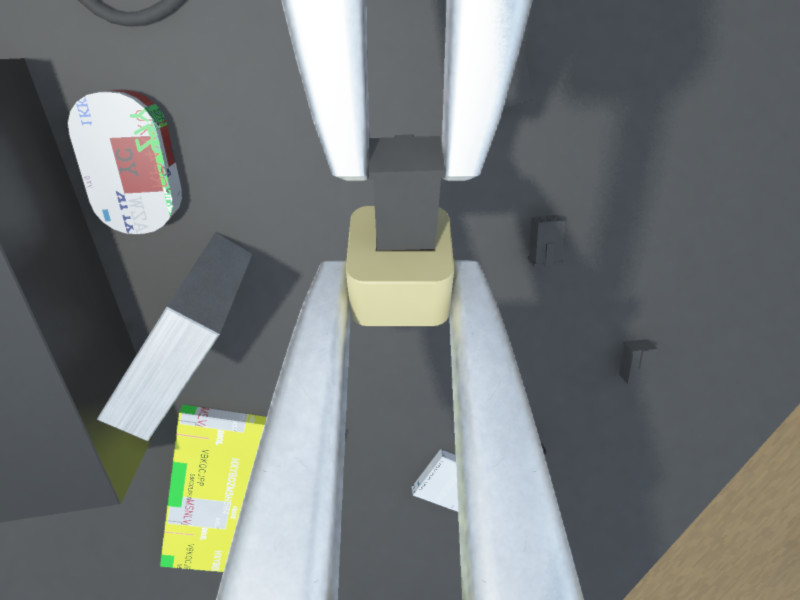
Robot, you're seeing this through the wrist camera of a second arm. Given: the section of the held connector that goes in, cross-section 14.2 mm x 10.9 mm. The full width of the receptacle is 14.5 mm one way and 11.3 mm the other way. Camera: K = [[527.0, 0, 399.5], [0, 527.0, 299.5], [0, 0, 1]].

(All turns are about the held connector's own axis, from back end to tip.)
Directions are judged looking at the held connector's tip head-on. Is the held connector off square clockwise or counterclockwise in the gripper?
clockwise
